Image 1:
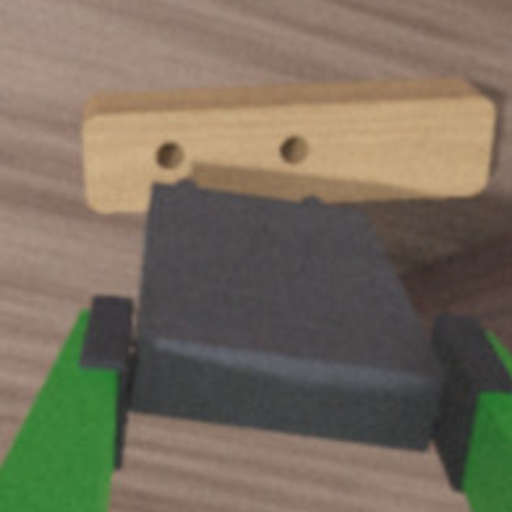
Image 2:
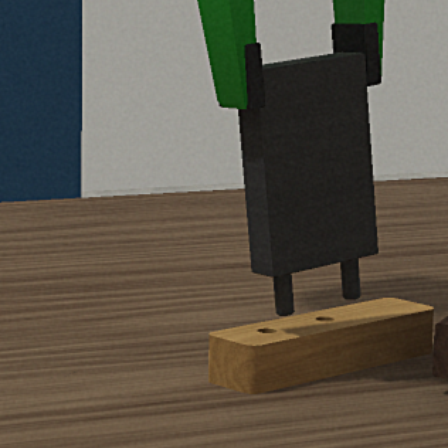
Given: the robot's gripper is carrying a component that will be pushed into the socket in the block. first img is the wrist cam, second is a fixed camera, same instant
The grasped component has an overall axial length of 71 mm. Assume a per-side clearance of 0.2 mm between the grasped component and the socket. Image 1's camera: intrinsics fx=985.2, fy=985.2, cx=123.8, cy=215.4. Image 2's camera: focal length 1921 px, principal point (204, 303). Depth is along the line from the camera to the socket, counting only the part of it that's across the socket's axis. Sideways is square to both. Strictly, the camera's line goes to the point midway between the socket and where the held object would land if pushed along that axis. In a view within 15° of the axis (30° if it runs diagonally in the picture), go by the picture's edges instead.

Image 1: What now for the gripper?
Swing the component's back end 3 deg right and 5 deg to the far side, pivoting on its tip. Turn it 9 deg counterclockwise, as seen from its back end. Shift the component 7.2 mm to the near side. Then slide it straight in.
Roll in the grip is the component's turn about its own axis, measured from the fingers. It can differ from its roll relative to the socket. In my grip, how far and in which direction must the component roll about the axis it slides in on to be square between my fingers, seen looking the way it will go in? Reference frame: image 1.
5° counterclockwise
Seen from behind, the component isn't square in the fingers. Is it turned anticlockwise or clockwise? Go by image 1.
clockwise
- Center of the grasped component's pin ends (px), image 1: (247, 198)
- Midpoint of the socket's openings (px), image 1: (232, 153)
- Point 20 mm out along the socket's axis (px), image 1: (246, 194)
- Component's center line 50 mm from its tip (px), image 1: (270, 318)
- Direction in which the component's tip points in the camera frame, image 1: [0.05, -0.36, 0.93]
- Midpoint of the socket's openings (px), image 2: (296, 324)
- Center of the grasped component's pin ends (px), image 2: (319, 306)
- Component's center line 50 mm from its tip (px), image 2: (306, 135)
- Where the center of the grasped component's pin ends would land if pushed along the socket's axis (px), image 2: (318, 328)
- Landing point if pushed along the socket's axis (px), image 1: (243, 185)
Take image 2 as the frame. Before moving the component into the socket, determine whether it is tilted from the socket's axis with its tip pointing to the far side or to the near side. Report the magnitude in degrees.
Far side, 1 deg
